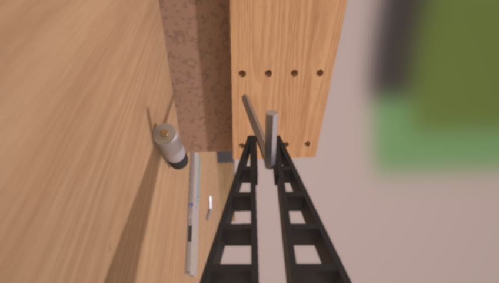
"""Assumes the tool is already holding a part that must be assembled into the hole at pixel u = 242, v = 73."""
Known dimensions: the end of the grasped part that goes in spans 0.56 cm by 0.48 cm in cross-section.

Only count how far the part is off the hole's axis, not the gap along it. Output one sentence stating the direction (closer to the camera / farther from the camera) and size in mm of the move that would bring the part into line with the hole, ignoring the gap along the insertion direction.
Move it 9.1 mm closer to the camera.

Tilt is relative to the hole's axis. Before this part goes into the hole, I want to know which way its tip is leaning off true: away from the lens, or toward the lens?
Away from the lens

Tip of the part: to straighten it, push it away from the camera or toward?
Toward

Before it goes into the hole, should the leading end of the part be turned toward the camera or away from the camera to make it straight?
toward

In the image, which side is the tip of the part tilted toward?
Left

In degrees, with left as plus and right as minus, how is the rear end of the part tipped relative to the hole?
-6°

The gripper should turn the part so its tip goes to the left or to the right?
So the tip goes to the right.
